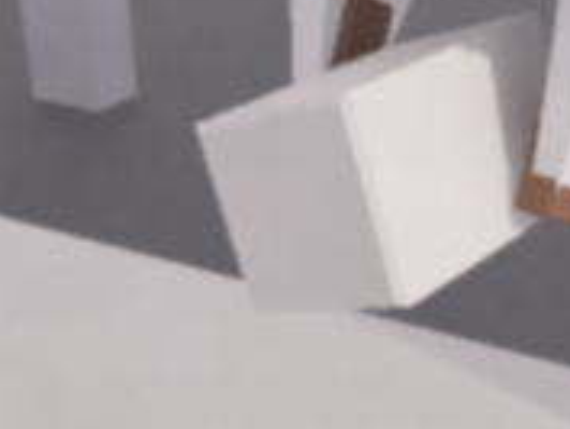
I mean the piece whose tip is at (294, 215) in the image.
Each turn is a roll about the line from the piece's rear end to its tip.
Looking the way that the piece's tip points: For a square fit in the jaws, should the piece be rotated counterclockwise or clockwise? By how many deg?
counterclockwise, 20°

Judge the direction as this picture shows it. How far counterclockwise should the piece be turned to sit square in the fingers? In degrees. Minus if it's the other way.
-20

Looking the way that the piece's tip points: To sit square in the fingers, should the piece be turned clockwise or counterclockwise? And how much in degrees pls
counterclockwise, 20°
